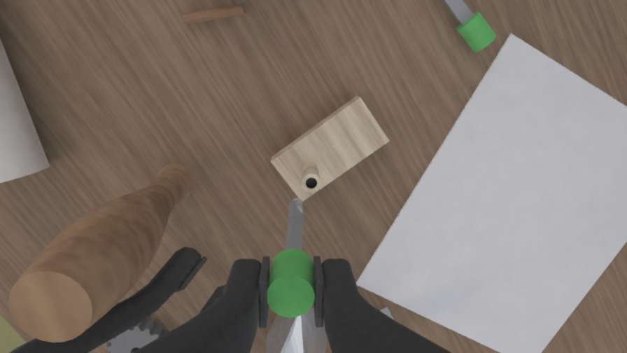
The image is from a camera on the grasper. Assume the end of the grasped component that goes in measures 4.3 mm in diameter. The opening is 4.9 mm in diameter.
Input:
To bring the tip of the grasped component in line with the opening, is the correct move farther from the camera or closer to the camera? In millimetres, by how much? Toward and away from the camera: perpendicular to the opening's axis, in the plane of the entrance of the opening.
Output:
1 mm closer
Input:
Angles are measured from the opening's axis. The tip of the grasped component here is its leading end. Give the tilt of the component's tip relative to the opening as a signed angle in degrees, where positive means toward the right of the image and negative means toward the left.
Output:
+2°
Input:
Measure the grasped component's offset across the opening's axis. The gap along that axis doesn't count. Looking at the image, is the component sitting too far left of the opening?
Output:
Yes
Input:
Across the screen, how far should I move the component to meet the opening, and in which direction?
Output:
6 mm to the right
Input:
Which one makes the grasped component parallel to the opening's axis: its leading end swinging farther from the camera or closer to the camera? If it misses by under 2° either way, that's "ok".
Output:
ok
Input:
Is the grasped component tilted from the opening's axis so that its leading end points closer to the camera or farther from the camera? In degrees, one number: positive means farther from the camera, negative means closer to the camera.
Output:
-1
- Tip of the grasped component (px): (297, 203)
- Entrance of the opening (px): (311, 183)
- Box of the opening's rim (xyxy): [305, 177, 317, 188]
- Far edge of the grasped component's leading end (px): (297, 208)
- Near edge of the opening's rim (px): (310, 177)
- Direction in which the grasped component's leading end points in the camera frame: [-0.01, -0.29, 0.96]
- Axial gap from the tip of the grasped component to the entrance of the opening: 20 mm
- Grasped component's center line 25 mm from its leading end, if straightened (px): (297, 228)
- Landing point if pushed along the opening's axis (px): (296, 187)
